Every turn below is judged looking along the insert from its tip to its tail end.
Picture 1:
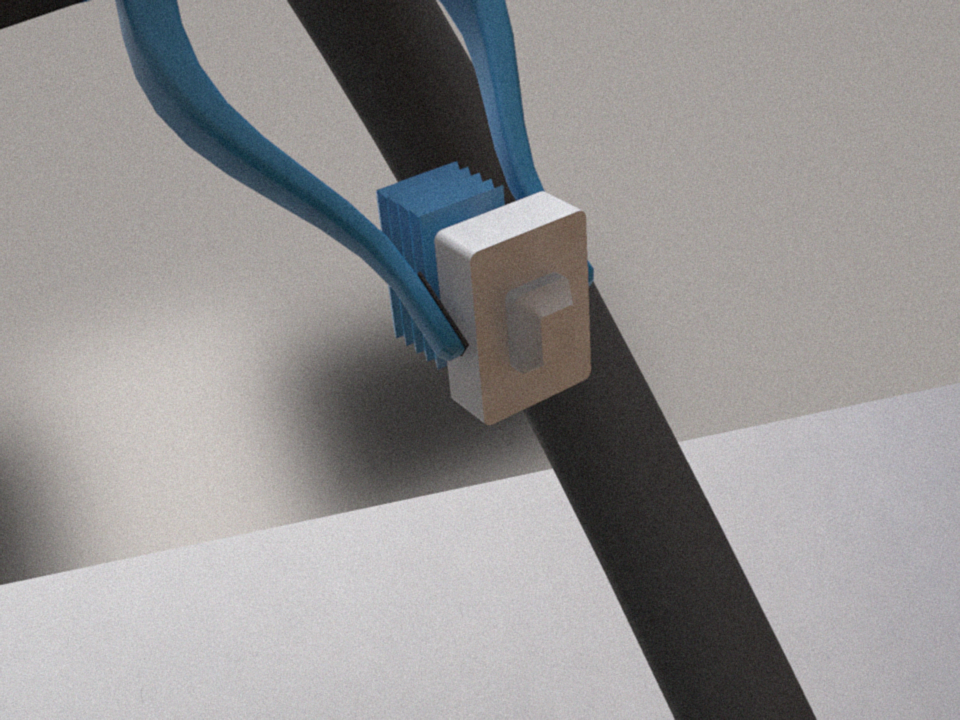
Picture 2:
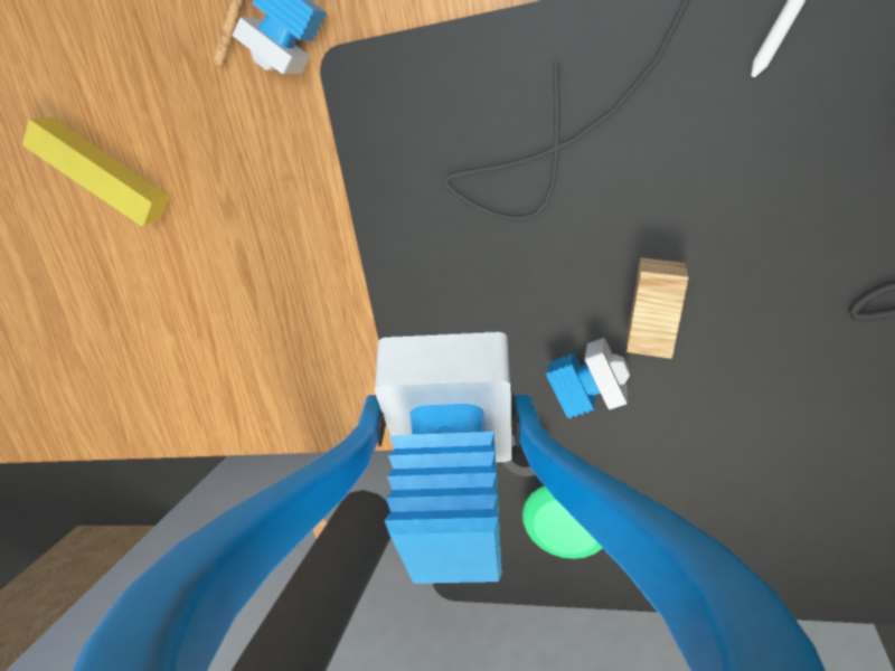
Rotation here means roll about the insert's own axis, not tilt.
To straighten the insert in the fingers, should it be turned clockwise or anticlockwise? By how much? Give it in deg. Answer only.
anticlockwise, 5°
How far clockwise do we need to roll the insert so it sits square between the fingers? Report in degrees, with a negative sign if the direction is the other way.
-5
